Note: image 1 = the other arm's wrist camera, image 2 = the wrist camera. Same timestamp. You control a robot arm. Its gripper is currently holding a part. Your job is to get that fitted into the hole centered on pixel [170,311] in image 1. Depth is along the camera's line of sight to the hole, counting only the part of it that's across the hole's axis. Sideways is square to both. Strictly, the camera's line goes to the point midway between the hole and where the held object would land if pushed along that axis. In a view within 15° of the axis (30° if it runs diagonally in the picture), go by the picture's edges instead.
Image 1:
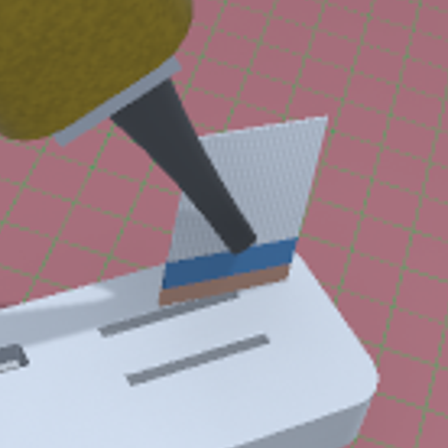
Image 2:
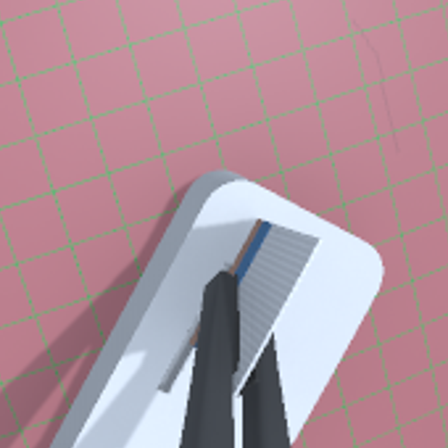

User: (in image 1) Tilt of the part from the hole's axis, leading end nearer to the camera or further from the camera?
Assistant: nearer

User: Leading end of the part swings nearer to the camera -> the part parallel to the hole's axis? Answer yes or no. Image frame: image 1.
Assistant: no

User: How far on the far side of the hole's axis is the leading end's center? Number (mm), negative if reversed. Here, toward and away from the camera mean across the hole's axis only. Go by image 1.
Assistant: 7

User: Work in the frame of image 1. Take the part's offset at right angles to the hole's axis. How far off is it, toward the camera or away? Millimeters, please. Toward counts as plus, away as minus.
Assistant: -7 mm

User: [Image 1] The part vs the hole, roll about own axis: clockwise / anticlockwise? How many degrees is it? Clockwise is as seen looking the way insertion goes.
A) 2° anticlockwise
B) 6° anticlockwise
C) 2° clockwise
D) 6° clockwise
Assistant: C

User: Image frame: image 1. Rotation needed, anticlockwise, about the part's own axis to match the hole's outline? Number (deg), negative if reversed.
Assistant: 2

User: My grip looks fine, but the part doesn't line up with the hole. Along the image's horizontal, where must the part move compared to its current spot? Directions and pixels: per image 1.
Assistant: To the left of it.
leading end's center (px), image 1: (223, 291)
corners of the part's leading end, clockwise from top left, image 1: (158, 303), (283, 277), (286, 280), (160, 306)
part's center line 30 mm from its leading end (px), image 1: (255, 156)
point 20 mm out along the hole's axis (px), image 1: (187, 233)
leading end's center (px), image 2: (225, 281)
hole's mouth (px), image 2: (197, 329)
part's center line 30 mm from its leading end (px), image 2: (268, 310)
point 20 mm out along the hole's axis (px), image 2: (227, 366)
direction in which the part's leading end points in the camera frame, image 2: [-0.22, 0.03, 0.98]
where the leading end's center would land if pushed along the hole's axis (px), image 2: (224, 280)
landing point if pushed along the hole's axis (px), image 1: (222, 295)

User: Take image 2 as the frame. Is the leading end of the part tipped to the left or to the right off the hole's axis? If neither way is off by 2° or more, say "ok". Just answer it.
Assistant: right

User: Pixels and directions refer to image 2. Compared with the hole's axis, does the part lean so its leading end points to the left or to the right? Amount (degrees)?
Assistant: right, 3°
